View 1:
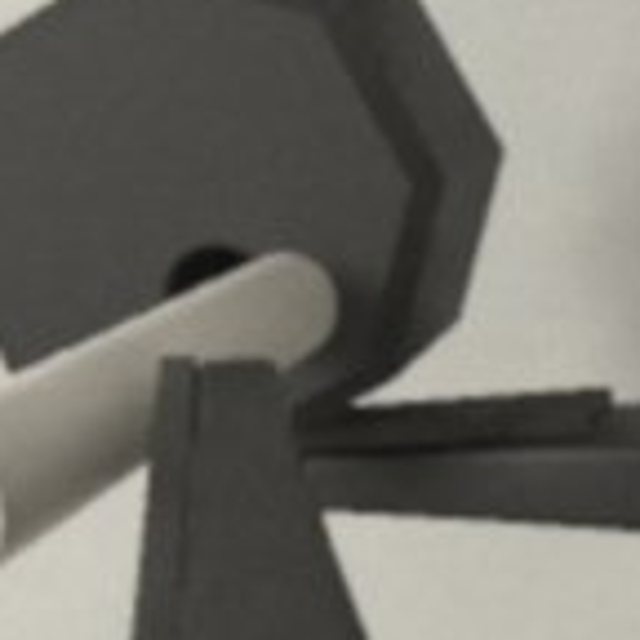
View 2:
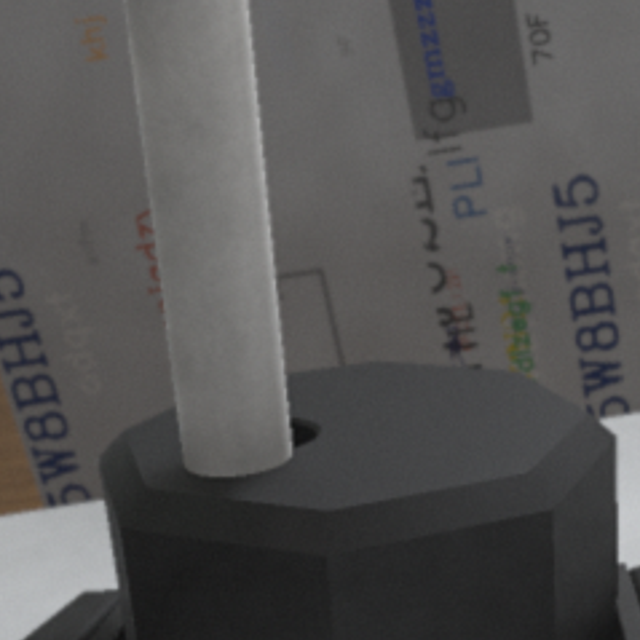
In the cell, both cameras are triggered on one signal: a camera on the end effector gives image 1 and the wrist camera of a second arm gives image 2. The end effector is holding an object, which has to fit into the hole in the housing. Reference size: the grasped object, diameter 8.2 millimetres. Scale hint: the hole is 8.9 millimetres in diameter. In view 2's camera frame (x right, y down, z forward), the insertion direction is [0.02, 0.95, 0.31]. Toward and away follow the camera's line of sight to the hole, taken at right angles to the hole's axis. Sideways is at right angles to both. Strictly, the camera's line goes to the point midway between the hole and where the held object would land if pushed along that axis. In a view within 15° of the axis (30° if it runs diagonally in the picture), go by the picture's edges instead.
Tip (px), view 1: (286, 304)
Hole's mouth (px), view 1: (217, 301)
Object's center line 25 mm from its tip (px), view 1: (187, 362)
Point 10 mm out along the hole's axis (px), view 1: (177, 322)
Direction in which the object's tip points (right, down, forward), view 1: [0.22, -0.03, 0.97]
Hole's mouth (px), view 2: (262, 435)
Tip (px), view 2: (238, 457)
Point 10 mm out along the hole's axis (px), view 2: (250, 317)
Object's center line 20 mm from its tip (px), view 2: (209, 200)
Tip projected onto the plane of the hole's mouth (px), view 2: (239, 459)
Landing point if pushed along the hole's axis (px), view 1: (287, 304)
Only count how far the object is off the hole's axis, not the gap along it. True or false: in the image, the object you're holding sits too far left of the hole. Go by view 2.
True
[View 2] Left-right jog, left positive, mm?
-2.0 mm
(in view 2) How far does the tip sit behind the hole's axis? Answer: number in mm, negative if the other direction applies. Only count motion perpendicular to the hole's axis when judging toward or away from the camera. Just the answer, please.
-5.5
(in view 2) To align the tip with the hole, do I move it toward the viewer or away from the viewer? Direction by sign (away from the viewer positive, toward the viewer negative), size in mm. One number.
5.5
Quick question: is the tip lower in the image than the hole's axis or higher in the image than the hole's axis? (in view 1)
Lower
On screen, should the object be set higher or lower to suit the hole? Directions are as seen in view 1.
higher
